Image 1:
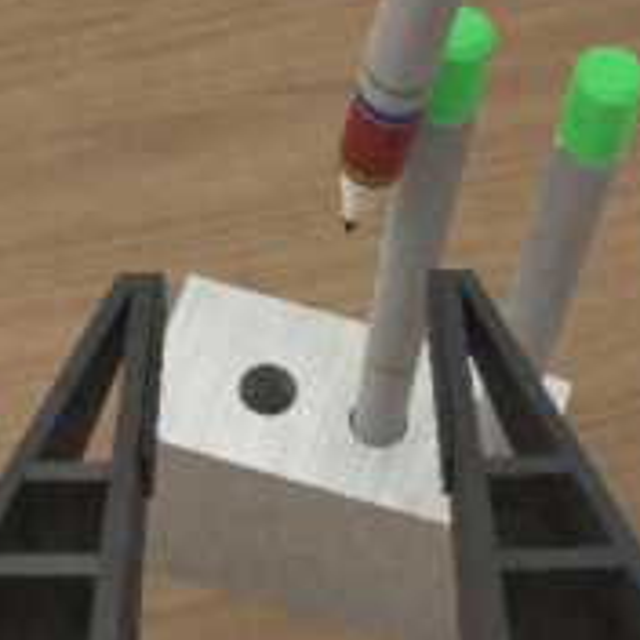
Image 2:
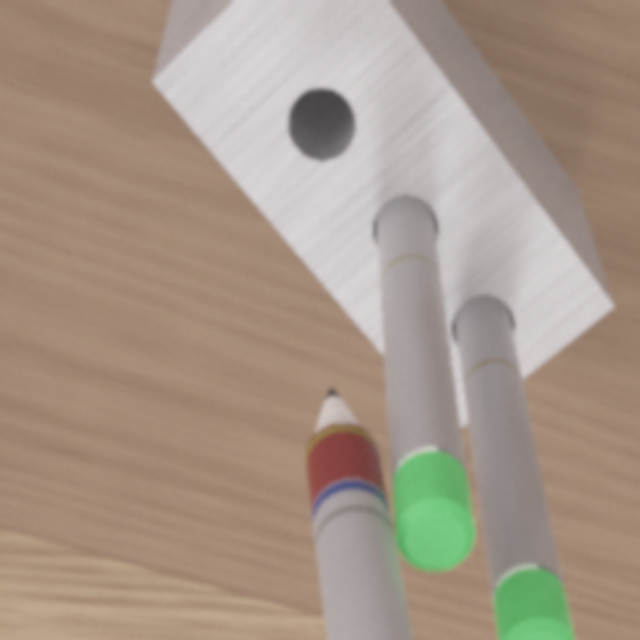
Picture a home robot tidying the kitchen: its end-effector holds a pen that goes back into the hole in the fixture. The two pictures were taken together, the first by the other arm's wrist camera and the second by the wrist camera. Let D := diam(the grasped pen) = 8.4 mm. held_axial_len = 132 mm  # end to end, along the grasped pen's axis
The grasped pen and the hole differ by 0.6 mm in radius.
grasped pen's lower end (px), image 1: [348, 230]
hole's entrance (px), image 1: [268, 389]
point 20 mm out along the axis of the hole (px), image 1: [273, 324]
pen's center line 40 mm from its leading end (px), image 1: [411, 31]
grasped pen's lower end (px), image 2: [331, 391]
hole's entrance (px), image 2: [321, 124]
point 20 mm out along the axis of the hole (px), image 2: [321, 171]
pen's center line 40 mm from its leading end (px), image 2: [360, 574]
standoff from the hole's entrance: 60 mm
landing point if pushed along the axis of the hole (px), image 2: [330, 219]
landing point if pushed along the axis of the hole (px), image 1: [316, 446]
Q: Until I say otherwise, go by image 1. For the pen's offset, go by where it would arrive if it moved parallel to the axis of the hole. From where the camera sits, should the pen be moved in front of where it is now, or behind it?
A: behind
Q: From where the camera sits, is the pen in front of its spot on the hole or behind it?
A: in front
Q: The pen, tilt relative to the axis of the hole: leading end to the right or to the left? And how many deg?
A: left, 5°
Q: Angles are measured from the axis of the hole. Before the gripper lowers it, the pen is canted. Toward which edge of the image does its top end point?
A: Right
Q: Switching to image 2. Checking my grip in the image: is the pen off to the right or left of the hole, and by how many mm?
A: Right, 1 mm
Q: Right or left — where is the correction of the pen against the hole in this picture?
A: Left
